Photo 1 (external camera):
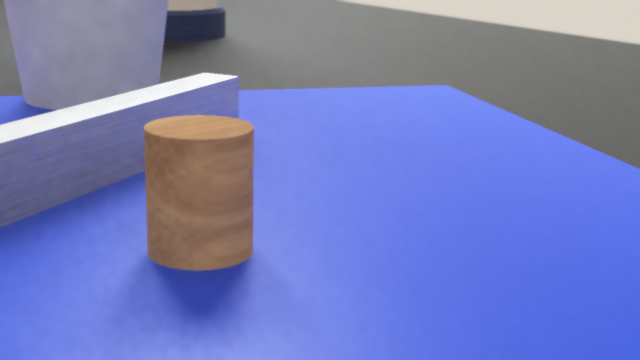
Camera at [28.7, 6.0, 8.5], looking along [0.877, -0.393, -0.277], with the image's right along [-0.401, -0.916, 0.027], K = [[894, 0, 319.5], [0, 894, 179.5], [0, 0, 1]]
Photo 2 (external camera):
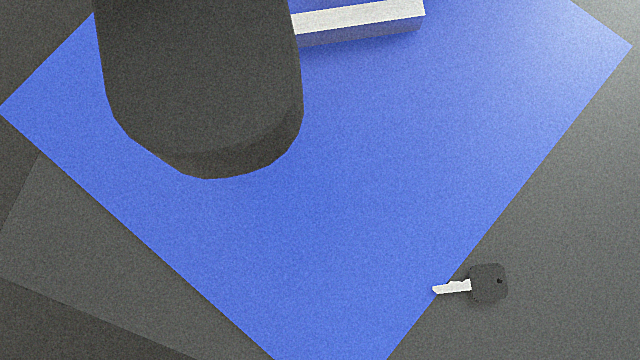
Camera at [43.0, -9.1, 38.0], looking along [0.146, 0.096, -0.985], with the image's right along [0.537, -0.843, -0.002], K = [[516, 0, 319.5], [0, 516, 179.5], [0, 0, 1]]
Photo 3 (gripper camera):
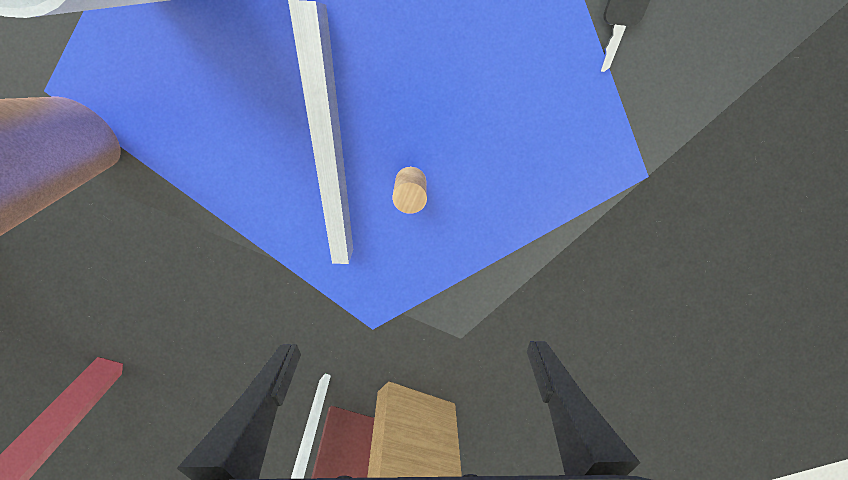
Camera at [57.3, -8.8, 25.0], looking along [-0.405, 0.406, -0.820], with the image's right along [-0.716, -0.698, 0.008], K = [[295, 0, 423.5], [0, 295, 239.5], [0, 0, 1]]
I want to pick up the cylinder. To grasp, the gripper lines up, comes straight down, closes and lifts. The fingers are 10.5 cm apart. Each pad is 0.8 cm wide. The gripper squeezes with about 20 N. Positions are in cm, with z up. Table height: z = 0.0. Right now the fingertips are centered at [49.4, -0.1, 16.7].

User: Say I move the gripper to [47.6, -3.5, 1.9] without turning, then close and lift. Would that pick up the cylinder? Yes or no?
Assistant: No
